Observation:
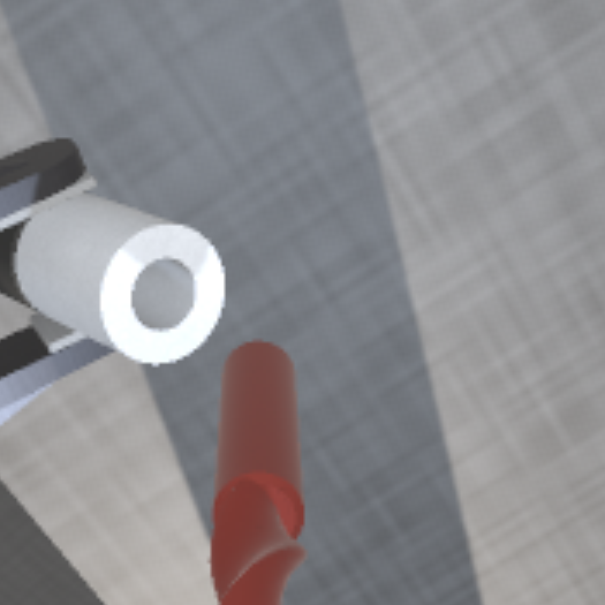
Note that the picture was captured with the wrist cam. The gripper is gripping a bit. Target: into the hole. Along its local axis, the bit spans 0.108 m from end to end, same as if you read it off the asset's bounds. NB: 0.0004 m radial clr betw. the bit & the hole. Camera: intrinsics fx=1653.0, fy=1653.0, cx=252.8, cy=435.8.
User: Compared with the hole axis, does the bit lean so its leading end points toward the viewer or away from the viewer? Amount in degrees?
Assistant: away, 29°
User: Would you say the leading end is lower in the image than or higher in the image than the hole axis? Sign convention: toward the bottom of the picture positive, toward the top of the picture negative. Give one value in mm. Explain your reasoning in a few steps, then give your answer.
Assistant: Leading end at x=258, y=373, hole at x=164, y=294
Gap along the axis ≈ 23.6 mm
Pushed straight in, it lands at x=169, y=333
Its miss has a component of 33.4 px toward the bottom of the picture
Scale that way ≈ 7.06 px/mm
Offset = 33.4 / 7.06 = 4.7 mm
Answer: +4.7
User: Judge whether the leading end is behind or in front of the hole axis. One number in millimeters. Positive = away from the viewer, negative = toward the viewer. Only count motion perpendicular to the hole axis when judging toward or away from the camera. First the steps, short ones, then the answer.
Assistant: Leading end at x=258, y=373, hole at x=164, y=294
Gap along the axis ≈ 23.6 mm
Pushed straight in, it lands at x=169, y=333
Its miss has a component of 20.8 px away from the viewer
Scale that way ≈ 5.98 px/mm
Offset = 20.8 / 5.98 = 3.5 mm
Answer: +3.5
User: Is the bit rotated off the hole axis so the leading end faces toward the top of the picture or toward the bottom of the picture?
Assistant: up
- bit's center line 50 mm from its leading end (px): x=258, y=523
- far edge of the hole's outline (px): x=192, y=307
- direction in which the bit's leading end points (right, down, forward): [0.00, -0.34, 0.94]
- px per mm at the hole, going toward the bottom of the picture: 7.1
